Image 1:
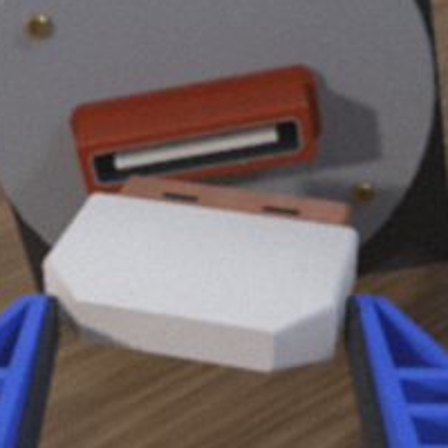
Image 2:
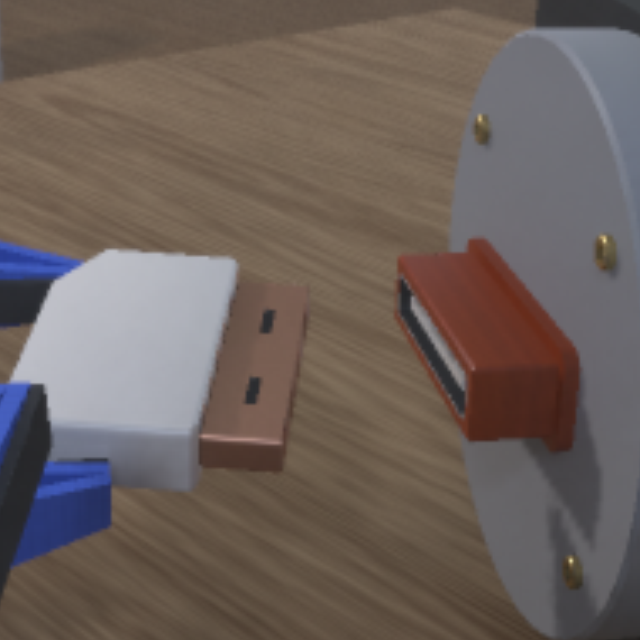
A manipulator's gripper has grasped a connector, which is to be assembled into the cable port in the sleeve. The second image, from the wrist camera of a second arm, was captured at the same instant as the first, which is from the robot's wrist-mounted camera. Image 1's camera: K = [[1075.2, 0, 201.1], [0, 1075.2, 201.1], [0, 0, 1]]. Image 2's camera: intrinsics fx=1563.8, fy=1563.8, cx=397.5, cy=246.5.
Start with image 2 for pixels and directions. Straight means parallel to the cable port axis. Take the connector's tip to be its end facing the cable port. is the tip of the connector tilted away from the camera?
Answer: no

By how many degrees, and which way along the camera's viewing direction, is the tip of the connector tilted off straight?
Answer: 14° toward the camera

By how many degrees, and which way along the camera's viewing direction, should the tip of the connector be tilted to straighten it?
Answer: 14° away from the camera

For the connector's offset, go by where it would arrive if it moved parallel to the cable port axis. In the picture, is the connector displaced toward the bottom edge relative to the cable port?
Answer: Yes

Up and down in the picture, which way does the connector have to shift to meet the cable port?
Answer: Up

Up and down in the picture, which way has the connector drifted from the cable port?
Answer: Down

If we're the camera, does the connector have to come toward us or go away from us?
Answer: away from us

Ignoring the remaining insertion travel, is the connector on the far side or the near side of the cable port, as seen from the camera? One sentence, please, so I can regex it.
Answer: It is on the near side.

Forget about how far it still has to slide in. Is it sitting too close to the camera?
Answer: Yes

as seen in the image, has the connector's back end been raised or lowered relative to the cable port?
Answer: it's been raised.
